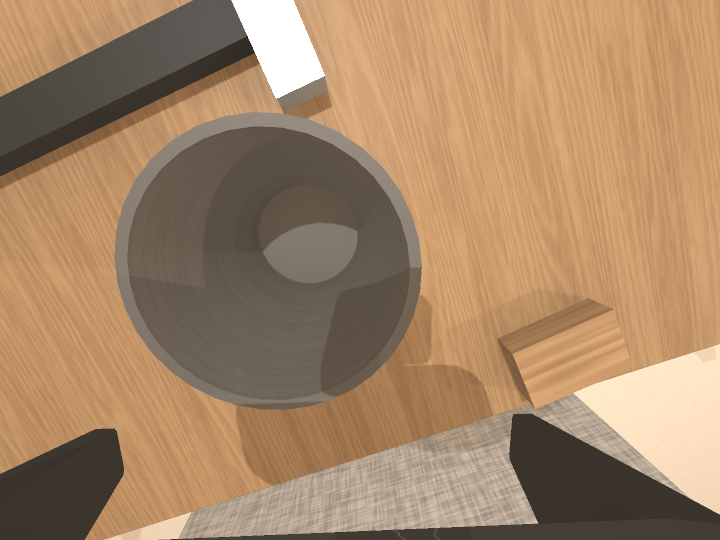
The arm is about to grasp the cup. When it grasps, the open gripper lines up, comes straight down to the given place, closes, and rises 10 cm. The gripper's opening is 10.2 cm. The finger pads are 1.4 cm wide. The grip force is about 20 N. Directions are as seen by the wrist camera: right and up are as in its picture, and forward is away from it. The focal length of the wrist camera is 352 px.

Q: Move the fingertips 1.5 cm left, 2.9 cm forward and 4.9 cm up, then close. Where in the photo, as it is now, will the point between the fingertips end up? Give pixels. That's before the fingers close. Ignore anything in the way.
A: (285, 259)

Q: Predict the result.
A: It's held firmly, and lifts cleanly.
